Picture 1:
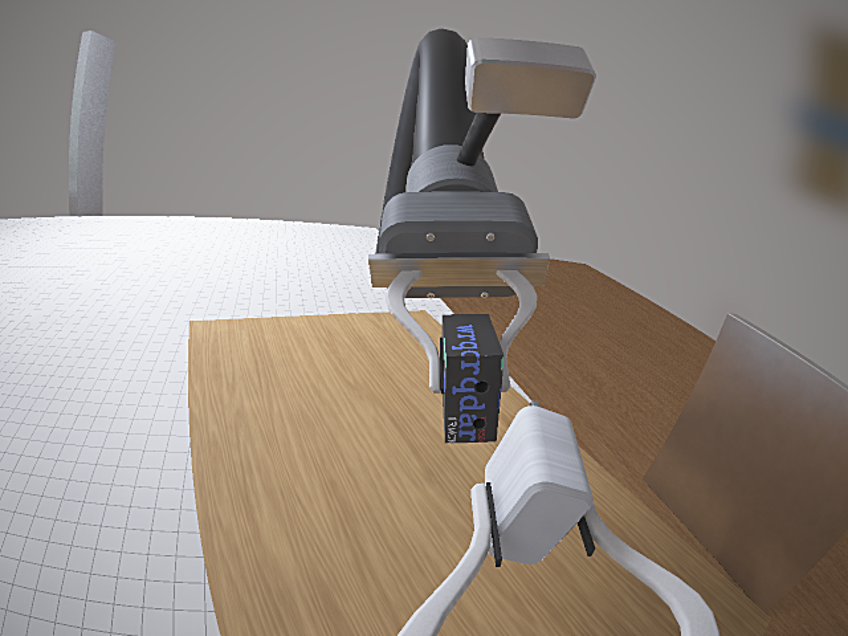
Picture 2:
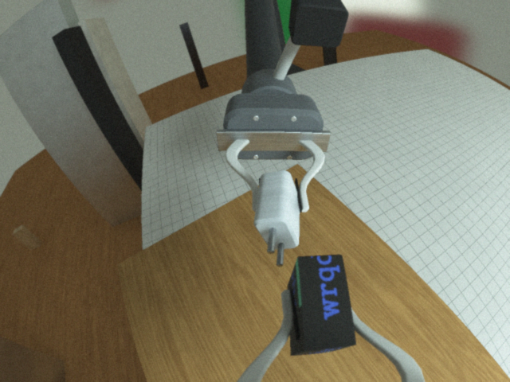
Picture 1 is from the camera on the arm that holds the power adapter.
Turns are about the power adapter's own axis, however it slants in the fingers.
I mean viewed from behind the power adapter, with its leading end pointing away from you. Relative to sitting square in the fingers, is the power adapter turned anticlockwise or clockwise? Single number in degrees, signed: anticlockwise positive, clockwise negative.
-20.6

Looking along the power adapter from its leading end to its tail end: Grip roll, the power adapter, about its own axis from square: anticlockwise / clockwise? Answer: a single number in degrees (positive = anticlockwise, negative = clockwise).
20.6
